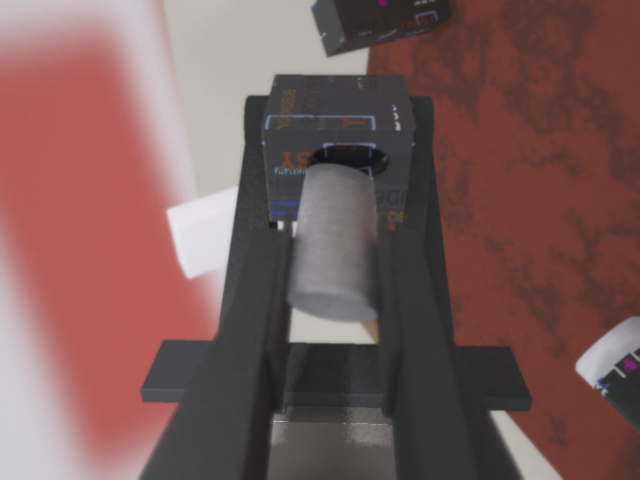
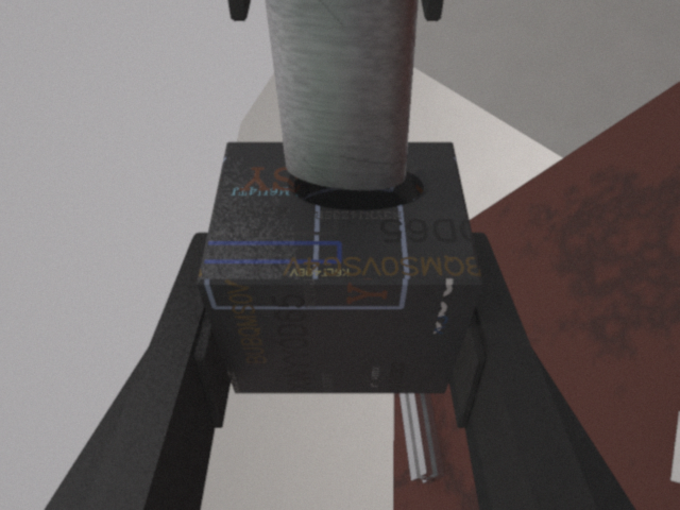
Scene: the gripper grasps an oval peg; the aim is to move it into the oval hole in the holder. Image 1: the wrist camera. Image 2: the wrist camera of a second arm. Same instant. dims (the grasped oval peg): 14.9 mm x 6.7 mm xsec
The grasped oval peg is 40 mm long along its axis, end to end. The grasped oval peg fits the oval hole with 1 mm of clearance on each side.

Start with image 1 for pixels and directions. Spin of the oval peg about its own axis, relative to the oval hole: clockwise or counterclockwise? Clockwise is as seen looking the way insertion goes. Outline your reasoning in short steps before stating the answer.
Across its leading end, its midline runs from (310, 171) to (370, 185)
Matched to the oval hole, that would run from (309, 177) to (371, 178)
So it's rolled about 13° clockwise
Answer: Clockwise
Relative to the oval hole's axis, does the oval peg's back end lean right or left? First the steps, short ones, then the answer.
Leading end at (340, 178)
30 mm back along its center line: (335, 266)
If it were straight, that would be at (340, 276)
The difference has a component of 5.0 px left
At about 6.08 px/mm, that's 5.0 / 6.08 = 0.8 mm
Its back end leans asin(0.8 / 30) = 2° that way, so its leading end points right
Answer: Left
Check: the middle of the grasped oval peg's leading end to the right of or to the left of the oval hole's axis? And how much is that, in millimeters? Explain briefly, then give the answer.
Leading end at (340, 178), oval hole at (349, 164)
Gap along the axis ≈ 2.7 mm
Pushed straight in, it lands at (340, 171)
Its miss has a component of 8.7 px left
Scale that way ≈ 4.66 px/mm
Offset = 8.7 / 4.66 = 1.9 mm
Answer: Left, 1.9 mm
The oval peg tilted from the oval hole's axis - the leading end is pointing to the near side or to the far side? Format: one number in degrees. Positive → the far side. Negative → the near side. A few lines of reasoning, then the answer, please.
If it were straight, the oval peg would be seen about 33° from end-on
It's seen about 28° from end-on
Its back end leans 33 - 28 = 5° to the near side, so its leading end points to the far side
Answer: 5
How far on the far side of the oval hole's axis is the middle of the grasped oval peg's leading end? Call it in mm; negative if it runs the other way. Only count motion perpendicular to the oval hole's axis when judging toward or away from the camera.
1.7
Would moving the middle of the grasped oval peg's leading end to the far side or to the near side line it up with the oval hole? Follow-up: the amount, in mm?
Near side, 1.7 mm
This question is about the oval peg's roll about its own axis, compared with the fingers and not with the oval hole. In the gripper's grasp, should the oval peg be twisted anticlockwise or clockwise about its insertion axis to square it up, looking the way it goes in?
Anticlockwise
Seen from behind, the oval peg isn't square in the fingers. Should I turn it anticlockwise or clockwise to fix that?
anticlockwise
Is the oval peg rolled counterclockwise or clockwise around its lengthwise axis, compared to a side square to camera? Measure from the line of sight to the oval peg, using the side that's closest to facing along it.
Clockwise
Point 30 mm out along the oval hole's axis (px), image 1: (351, 257)
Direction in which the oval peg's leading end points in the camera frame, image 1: [0.06, -0.58, 0.81]
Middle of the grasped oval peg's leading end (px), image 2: (344, 175)
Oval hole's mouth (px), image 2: (358, 182)
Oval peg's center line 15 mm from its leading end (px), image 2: (341, 59)
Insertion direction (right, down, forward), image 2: [0.00, 0.64, 0.77]
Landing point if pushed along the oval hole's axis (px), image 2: (344, 191)
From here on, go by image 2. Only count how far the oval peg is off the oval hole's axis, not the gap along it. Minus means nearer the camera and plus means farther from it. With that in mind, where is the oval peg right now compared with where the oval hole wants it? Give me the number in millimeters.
-1.8 mm
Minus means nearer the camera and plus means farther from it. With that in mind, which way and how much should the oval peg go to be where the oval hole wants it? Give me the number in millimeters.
+1.8 mm
